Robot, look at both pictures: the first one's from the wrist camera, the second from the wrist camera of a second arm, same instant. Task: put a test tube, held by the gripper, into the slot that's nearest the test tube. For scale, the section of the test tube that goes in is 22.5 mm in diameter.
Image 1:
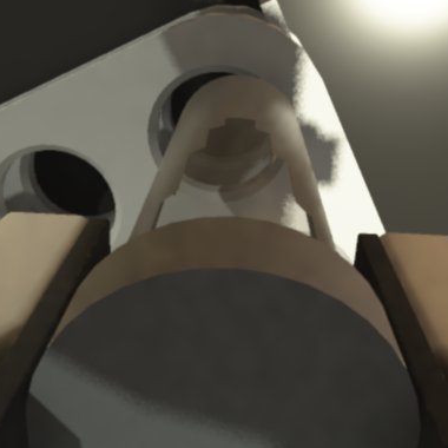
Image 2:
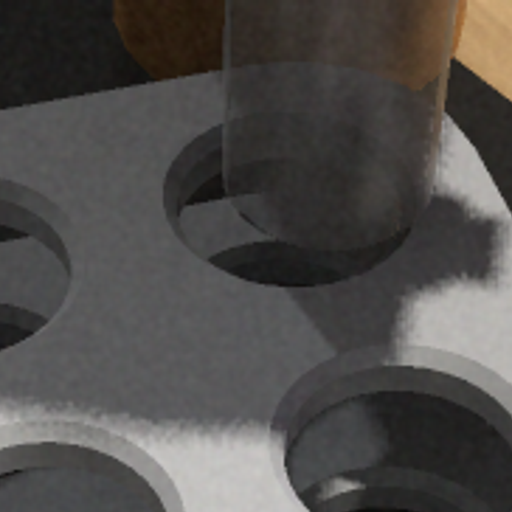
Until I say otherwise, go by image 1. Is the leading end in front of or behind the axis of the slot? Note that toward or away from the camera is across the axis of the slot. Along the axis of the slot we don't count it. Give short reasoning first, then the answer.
Image 1: leading end at [238, 133], slot at [218, 136]
Image 2: leading end at [327, 183], slot at [290, 196]
Let g be the gap along the axis, d the offset away from image 1's camera, and s the offset to the right in image 1
s ≈ 3.7 mm
In image 1 it looks -1.2 mm out along the axis: 0.28 g + 0.96 d - 0.06 s = -1.2
In image 2 it looks 1.5 mm out along the axis: 0.75 g - 0.65 d - 0.12 s = 1.5
Solving: g = 1.4 mm, d = -1.4 mm
Answer: in front

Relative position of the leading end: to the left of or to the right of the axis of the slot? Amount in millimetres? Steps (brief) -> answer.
Leading end at [238, 133], slot at [218, 136]
Gap along the axis ≈ 1.4 mm
Pushed straight in, it lands at [239, 131]
Its miss has a component of 19.6 px to the right
Scale that way ≈ 5.25 px/mm
Offset = 19.6 / 5.25 = 3.7 mm
Answer: 3.7 mm right
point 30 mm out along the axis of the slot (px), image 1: [209, 195]
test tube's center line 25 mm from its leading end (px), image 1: [236, 180]
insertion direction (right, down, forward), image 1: [0.02, -0.36, 0.93]
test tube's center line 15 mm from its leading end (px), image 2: [336, 65]
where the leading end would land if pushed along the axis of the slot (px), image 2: [327, 194]
